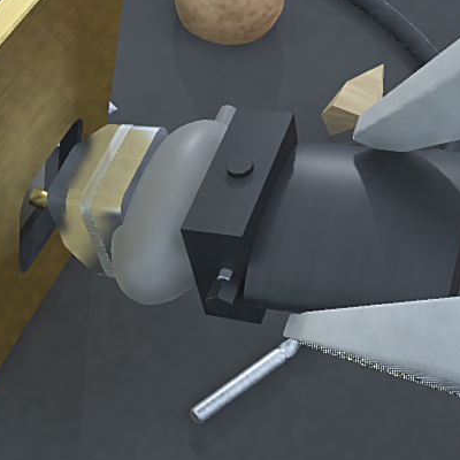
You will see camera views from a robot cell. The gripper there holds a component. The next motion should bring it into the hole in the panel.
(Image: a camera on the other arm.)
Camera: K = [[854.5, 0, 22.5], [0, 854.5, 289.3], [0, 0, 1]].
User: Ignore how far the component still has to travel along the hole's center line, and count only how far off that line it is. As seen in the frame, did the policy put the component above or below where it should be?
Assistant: Above
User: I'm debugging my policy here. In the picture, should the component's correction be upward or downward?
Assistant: Downward
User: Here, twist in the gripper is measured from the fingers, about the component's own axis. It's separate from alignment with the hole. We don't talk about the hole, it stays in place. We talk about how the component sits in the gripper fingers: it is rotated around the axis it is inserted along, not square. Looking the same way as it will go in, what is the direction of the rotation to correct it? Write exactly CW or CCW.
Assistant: CCW
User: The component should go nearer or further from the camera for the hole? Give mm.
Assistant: Nearer, 2 mm.
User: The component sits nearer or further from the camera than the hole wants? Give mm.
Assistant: Further, 2 mm.
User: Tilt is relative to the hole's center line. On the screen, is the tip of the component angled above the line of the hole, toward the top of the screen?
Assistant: No
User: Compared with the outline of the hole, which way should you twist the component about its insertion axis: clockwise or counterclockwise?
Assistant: Twist it clockwise.
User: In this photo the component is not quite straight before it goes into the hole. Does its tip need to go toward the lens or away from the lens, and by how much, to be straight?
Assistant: Toward the lens, 15°
